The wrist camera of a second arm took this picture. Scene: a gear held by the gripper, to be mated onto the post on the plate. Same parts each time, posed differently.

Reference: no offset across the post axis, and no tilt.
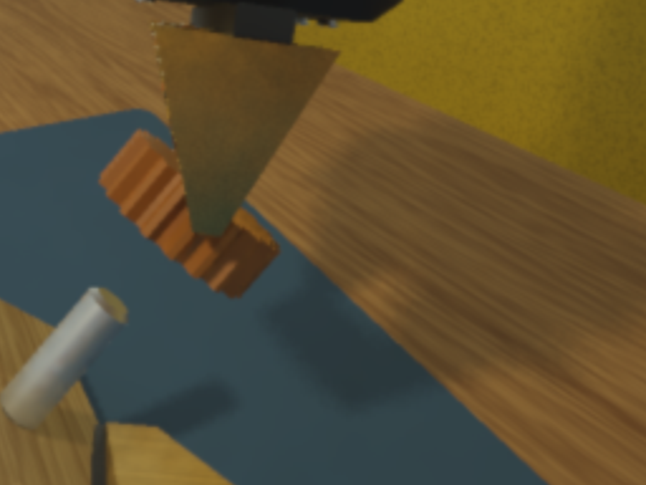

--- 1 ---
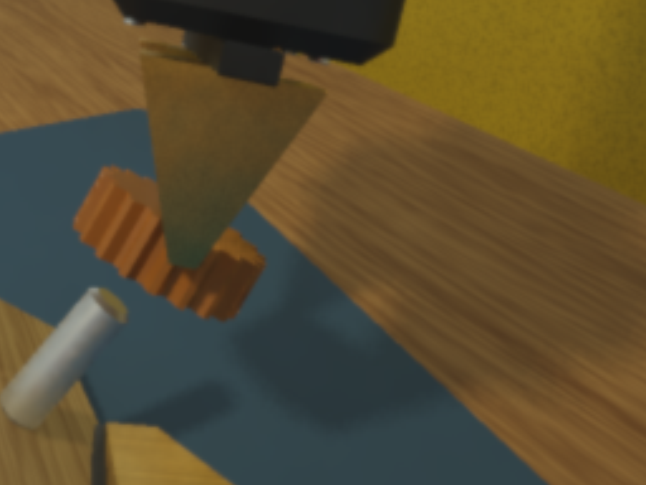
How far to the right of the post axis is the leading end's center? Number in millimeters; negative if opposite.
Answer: 2
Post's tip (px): (113, 300)
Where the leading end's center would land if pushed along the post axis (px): (116, 309)
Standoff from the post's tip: 14 mm

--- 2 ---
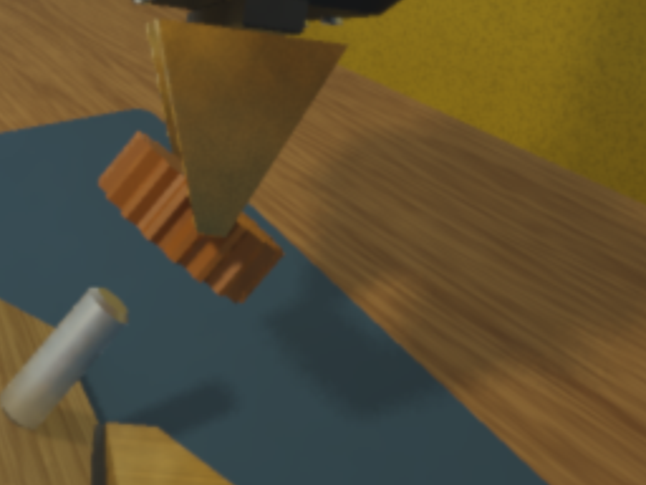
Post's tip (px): (113, 300)
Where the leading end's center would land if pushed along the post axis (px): (112, 306)
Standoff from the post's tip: 22 mm

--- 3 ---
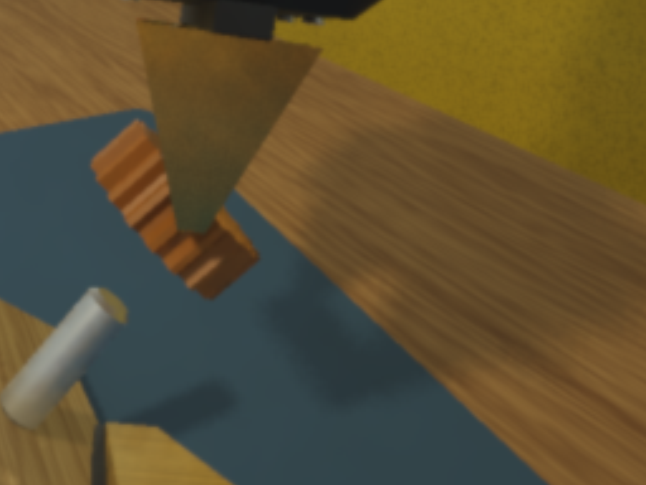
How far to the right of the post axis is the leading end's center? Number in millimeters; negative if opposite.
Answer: -4
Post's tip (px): (113, 300)
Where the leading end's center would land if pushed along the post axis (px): (99, 289)
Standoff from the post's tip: 21 mm

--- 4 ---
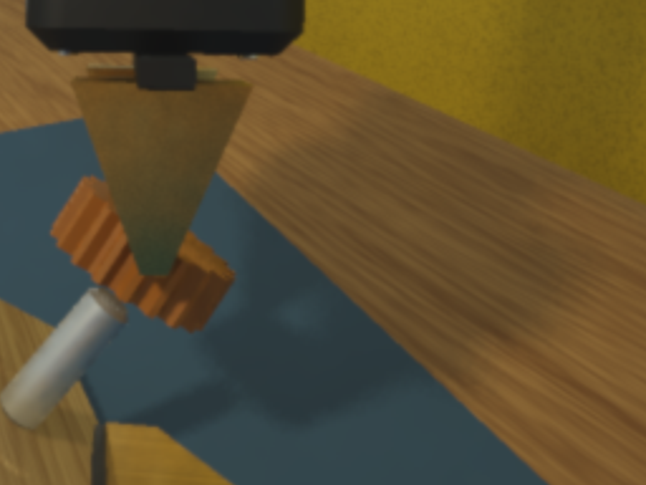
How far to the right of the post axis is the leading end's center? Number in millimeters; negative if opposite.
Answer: -1
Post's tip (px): (113, 300)
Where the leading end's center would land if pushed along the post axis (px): (110, 295)
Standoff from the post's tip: 7 mm
